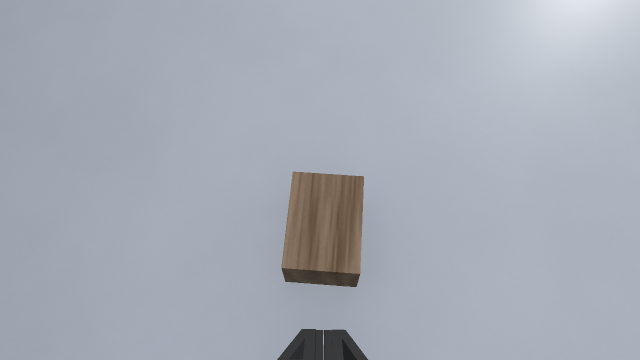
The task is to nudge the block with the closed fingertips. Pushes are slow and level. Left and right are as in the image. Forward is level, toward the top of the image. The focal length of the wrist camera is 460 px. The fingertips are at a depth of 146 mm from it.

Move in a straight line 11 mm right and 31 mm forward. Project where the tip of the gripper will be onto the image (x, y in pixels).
(355, 247)

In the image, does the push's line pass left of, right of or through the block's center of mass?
Right of it

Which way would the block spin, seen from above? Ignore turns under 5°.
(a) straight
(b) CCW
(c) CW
b
